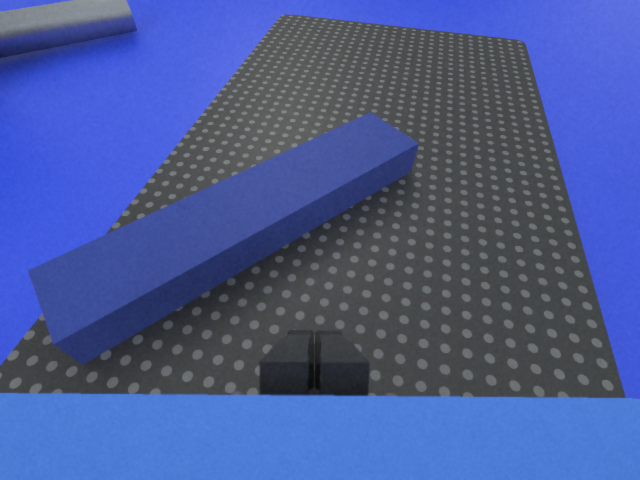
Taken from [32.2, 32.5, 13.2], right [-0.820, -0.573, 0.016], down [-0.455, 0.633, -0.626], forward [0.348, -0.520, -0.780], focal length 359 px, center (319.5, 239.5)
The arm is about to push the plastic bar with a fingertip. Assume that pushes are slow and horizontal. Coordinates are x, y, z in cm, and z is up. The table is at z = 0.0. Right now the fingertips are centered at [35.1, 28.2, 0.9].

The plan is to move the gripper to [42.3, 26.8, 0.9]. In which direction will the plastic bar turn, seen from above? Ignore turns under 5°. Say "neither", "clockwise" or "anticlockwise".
clockwise
